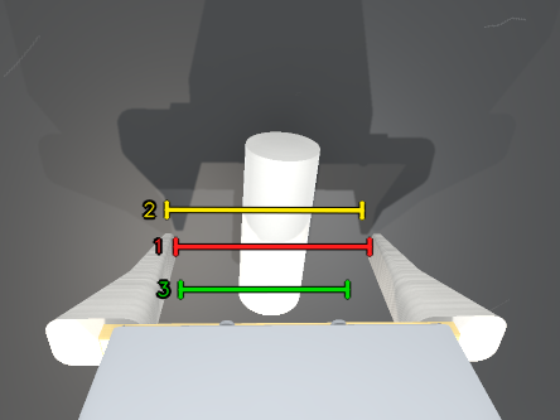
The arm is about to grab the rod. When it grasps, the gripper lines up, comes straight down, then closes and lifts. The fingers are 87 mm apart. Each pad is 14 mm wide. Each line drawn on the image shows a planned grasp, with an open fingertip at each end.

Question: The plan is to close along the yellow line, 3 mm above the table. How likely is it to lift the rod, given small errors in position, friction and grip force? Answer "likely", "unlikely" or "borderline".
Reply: likely
